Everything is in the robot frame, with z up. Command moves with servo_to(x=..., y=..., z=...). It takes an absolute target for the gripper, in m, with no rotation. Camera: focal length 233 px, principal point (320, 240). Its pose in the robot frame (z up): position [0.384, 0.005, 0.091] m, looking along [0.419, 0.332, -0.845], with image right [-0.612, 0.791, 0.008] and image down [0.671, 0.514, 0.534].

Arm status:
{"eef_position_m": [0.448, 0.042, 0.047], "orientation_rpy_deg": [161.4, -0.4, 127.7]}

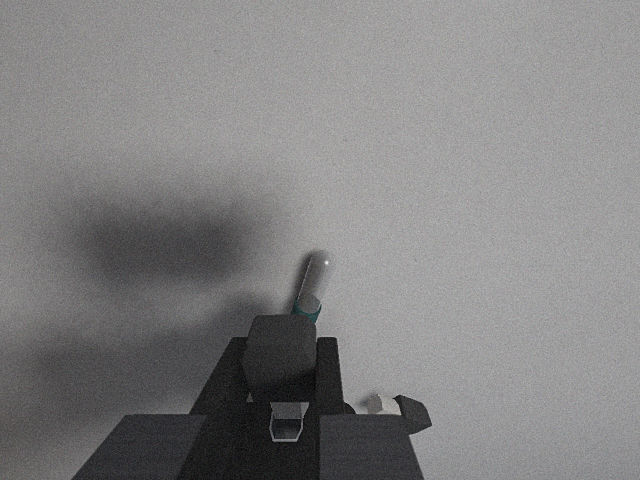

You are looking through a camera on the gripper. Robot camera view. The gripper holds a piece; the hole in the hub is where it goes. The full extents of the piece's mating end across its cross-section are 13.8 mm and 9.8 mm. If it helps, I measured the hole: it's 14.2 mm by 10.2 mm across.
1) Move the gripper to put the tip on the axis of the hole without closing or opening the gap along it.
servo_to(x=0.451, y=0.038, z=0.041)
